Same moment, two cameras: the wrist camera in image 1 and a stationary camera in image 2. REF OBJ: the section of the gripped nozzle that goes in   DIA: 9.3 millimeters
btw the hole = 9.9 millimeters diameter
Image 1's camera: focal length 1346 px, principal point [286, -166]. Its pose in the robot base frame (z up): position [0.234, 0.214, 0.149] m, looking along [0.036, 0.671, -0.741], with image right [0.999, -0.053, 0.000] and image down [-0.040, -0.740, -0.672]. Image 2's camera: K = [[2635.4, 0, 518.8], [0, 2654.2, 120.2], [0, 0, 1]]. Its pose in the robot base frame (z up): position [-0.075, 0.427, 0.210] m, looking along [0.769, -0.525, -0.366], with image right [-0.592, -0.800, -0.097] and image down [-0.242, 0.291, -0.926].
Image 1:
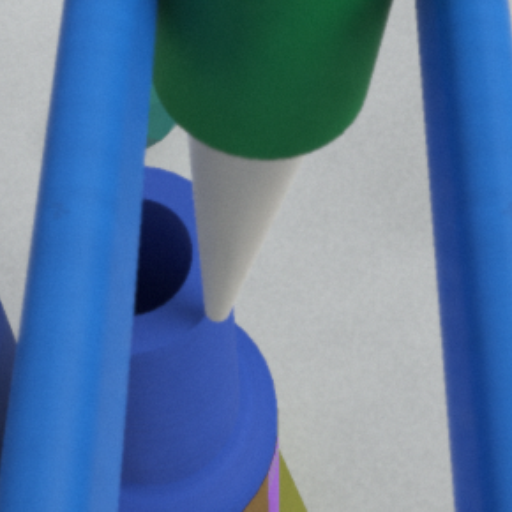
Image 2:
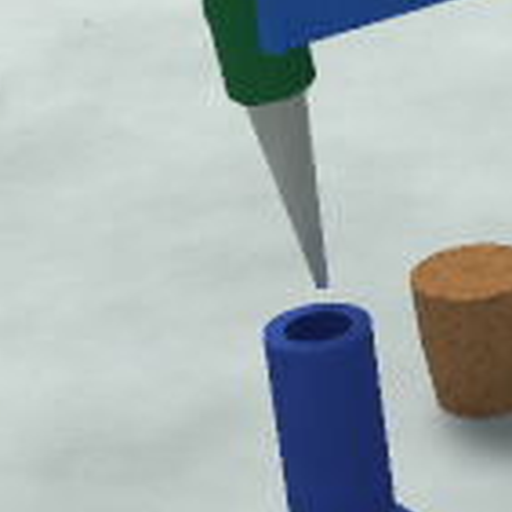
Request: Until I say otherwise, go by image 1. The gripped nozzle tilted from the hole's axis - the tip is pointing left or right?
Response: left
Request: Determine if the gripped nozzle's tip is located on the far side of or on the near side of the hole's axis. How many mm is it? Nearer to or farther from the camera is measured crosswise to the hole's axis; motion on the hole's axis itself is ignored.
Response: near side, 6.5 mm
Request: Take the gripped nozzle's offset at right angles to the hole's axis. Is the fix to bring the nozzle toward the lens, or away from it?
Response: Away from the lens, 6.5 mm.
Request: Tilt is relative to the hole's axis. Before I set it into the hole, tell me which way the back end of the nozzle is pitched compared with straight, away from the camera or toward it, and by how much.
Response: Away from the camera by 2.1°
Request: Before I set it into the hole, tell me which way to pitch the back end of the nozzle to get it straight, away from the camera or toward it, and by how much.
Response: Toward the camera by 2.1°
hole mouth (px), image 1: [130, 255]
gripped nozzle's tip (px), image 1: [217, 309]
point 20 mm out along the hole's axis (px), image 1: [105, 125]
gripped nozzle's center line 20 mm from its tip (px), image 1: [242, 166]
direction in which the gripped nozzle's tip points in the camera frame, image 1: [-0.12, 0.71, 0.69]
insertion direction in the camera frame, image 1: [0.00, 0.67, 0.74]
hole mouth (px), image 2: [317, 326]
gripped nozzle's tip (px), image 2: [322, 286]
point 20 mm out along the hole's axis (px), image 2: [299, 197]
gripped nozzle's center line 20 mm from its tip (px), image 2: [290, 158]
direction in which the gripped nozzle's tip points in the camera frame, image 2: [0.21, 0.93, 0.30]
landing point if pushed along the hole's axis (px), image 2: [324, 299]
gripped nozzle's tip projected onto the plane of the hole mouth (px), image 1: [218, 321]
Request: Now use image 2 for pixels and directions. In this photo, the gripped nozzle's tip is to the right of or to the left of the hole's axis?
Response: right
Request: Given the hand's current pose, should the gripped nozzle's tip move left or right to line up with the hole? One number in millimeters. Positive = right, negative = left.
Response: -1.6
